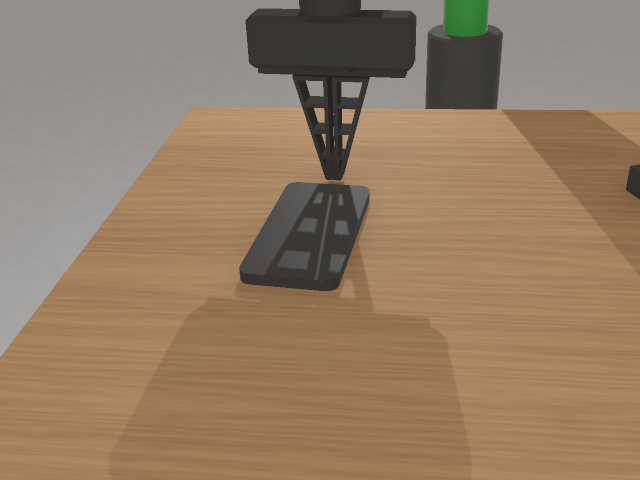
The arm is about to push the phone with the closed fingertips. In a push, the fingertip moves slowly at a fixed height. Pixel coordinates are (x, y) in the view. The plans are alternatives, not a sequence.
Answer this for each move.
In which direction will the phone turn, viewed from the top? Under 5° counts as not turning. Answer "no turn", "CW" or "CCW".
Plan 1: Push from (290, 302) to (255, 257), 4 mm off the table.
CW
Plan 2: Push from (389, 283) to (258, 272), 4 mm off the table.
CW
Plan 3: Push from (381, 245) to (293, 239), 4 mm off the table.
CW
